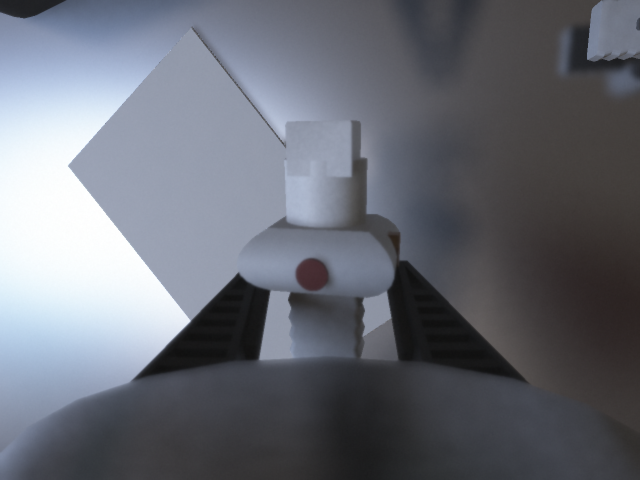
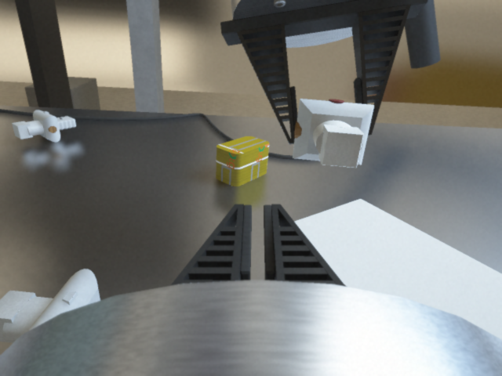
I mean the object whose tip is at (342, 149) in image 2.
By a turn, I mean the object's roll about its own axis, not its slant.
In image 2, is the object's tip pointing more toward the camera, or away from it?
Toward

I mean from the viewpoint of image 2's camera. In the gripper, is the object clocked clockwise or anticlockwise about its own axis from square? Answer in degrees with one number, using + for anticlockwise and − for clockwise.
-12

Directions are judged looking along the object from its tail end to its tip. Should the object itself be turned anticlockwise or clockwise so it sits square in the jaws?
Clockwise
